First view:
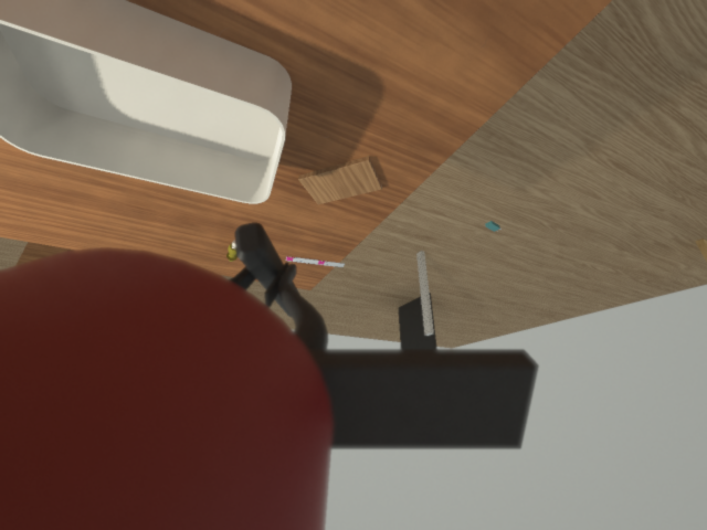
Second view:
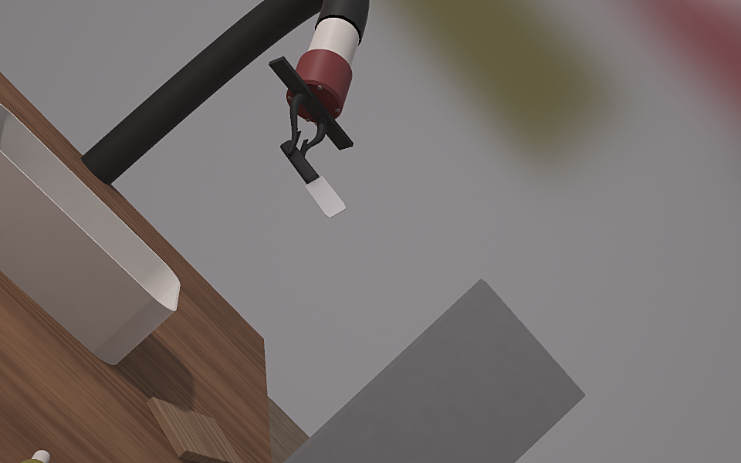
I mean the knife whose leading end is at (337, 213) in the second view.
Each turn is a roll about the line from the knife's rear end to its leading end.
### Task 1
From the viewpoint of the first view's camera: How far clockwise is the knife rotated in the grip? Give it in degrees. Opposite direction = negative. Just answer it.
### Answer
-12
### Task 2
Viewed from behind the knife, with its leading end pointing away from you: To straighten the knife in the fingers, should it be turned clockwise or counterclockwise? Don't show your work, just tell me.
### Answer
clockwise
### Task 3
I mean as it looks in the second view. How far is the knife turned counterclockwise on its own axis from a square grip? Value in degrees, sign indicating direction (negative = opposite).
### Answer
-12
